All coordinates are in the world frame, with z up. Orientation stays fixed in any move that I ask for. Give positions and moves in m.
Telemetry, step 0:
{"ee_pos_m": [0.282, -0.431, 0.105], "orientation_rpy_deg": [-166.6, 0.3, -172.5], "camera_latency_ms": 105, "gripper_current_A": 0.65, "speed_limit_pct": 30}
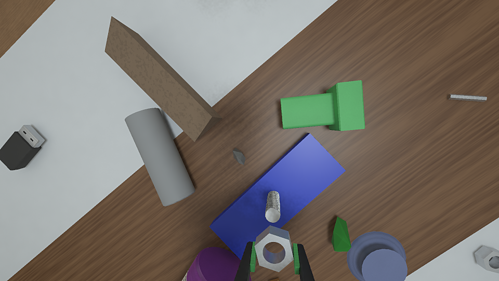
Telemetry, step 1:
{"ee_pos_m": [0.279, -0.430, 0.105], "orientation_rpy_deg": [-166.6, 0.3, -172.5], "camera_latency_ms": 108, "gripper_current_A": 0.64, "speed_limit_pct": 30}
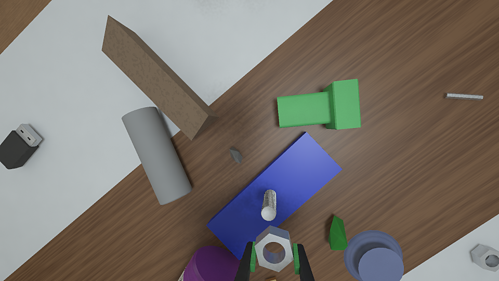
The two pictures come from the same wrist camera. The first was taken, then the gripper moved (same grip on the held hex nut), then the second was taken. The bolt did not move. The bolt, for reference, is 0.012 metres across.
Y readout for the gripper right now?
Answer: -0.430 m
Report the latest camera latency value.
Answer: 108 ms
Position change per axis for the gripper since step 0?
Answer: [-0.003, 0.001, 0.000]
